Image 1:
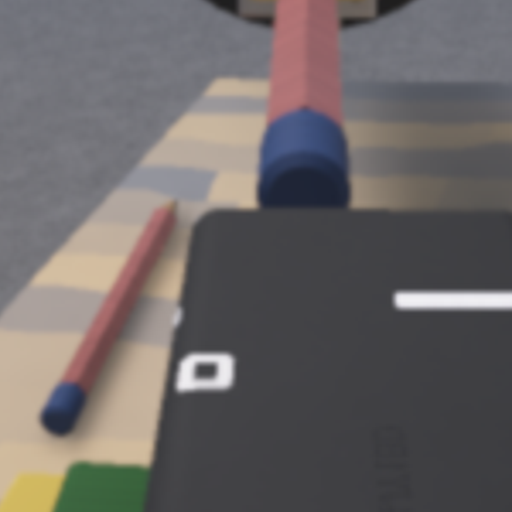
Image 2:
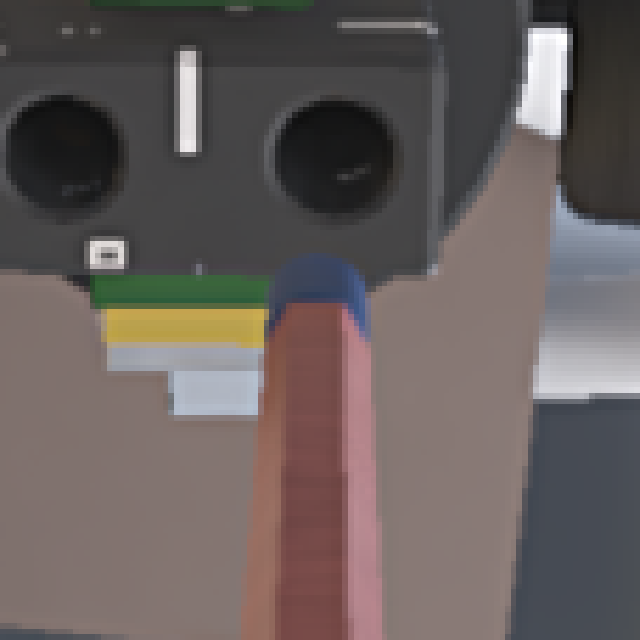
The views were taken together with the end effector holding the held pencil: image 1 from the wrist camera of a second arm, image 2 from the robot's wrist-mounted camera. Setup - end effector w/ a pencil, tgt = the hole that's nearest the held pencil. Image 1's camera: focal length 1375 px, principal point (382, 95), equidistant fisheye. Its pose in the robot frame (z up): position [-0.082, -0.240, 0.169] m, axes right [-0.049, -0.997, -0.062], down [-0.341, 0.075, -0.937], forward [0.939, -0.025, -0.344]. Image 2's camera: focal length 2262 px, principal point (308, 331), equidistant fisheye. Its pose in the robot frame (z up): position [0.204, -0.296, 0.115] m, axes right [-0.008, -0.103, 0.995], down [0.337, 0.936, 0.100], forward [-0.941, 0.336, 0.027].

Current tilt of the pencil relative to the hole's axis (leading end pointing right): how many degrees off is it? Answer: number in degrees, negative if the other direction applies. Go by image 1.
0
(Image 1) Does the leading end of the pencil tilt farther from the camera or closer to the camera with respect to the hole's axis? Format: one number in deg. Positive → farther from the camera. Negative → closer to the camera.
0
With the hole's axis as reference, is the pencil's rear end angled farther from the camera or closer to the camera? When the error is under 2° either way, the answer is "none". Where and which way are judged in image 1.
none
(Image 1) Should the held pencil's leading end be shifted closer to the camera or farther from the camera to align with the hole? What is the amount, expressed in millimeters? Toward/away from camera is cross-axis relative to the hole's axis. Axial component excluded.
1 mm closer
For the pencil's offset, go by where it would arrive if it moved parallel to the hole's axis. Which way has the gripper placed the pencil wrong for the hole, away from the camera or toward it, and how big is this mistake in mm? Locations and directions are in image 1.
Away from the camera, 1 mm.
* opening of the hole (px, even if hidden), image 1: (372, 338)
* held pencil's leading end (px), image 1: (303, 199)
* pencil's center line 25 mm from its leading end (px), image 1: (305, 99)
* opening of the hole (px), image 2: (333, 159)
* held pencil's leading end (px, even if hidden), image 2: (316, 297)
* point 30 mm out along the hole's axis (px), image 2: (334, 257)
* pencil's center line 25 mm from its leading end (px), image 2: (315, 407)
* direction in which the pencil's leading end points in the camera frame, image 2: [0.01, -0.34, 0.94]
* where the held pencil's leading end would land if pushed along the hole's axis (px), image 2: (318, 208)
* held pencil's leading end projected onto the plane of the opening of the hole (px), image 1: (302, 355)
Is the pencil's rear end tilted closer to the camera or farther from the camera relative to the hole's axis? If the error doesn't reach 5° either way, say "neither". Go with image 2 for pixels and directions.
neither
